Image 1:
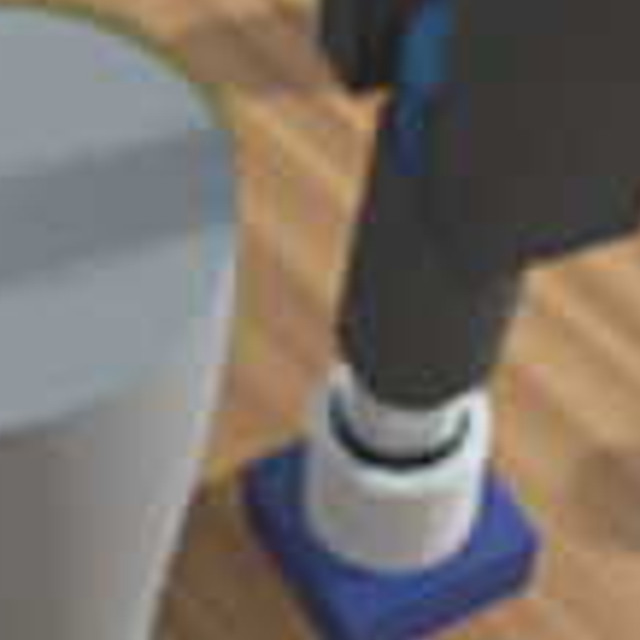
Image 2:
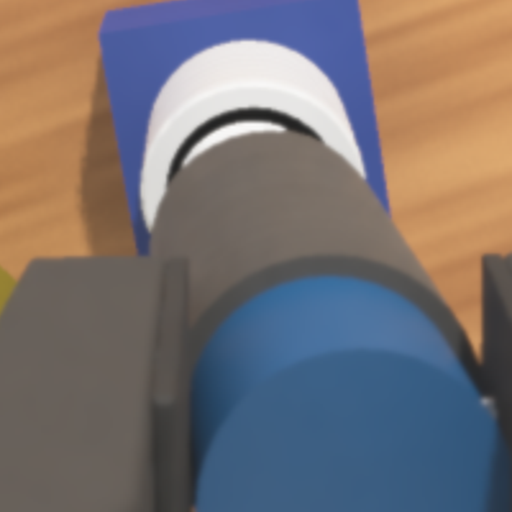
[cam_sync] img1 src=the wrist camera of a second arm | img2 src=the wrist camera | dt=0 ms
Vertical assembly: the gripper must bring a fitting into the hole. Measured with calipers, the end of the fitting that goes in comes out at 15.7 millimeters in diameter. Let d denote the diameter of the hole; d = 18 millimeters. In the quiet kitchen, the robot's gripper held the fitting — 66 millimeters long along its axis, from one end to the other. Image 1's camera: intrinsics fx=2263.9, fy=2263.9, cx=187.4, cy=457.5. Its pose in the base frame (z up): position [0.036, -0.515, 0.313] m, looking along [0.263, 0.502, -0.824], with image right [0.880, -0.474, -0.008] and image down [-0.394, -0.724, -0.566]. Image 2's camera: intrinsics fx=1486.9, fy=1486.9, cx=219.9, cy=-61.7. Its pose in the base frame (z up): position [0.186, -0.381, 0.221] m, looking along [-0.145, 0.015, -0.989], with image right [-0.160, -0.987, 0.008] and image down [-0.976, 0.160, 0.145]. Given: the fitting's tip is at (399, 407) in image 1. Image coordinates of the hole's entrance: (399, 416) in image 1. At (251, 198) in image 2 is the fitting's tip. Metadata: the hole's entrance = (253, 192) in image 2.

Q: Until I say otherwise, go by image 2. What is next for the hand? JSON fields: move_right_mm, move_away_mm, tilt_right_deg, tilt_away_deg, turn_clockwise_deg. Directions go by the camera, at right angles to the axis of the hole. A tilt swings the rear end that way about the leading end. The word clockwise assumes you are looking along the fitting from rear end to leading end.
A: {"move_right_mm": 0.3, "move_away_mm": 0.0, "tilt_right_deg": -4, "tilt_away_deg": 3, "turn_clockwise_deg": 0}
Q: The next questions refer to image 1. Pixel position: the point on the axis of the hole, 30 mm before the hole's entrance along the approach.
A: (416, 269)
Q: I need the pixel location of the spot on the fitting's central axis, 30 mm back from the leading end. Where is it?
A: (436, 266)
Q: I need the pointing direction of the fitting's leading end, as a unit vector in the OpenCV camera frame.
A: [-0.07, 0.53, 0.84]
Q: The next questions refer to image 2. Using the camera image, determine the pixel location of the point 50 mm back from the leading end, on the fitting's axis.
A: (318, 393)
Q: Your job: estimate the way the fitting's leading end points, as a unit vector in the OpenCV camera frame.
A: [-0.07, -0.09, 0.99]
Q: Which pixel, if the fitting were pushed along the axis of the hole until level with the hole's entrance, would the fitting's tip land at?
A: (250, 192)
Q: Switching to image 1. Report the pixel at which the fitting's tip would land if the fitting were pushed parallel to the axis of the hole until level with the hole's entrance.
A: (398, 415)
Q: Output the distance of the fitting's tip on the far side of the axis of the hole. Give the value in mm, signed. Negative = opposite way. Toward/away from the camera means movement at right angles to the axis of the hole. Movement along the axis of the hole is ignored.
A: 0.2
